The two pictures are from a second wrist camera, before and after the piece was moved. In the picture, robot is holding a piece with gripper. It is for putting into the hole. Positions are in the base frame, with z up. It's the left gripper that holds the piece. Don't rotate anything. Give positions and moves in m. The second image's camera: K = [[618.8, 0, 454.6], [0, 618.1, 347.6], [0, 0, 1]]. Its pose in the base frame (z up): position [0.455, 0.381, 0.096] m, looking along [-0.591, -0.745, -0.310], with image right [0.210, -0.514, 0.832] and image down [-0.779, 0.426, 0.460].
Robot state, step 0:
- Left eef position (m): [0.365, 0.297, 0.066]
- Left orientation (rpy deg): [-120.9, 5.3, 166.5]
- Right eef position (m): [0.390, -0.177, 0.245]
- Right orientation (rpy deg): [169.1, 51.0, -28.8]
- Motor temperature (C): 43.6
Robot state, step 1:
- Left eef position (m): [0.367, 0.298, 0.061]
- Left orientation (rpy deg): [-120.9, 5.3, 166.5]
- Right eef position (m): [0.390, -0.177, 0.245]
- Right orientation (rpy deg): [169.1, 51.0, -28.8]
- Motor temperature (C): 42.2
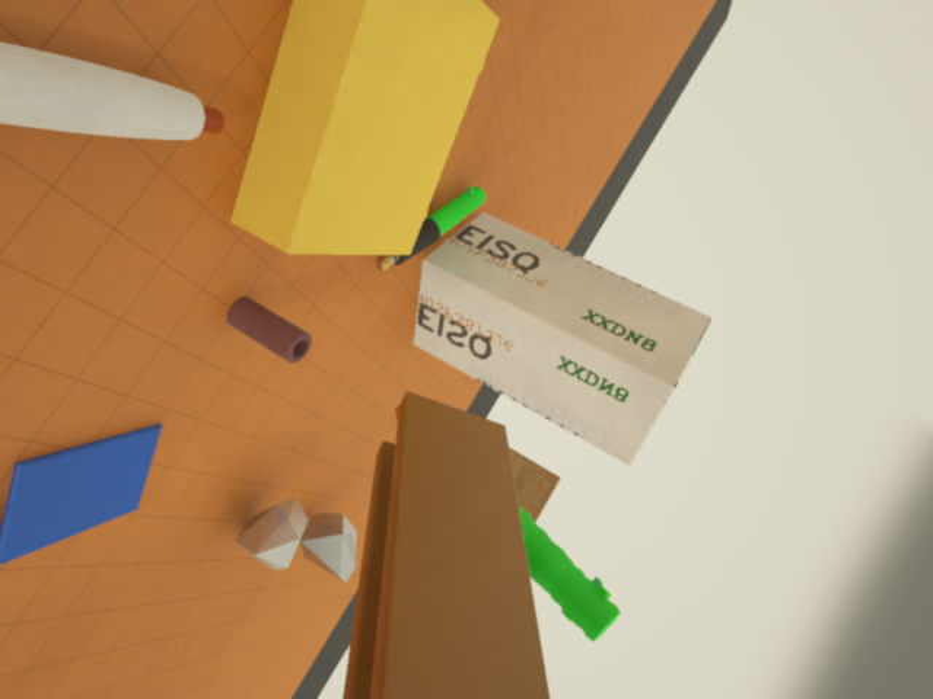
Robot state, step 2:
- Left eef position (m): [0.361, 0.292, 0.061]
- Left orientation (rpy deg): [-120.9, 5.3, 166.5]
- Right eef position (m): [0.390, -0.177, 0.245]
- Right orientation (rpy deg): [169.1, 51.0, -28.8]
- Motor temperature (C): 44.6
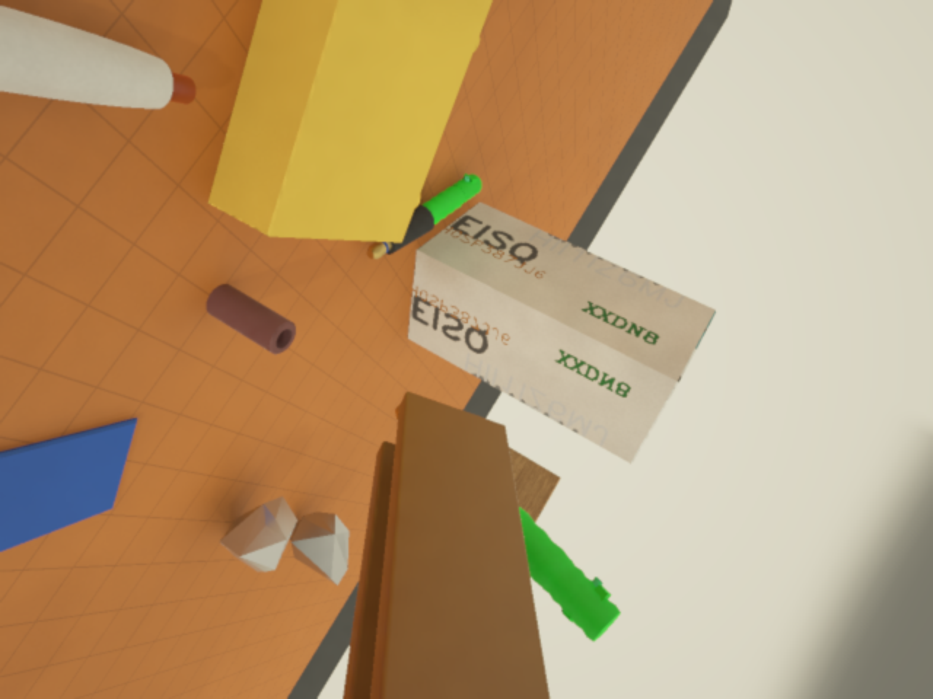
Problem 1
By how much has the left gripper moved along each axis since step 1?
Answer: [-0.006, -0.006, 0.000]
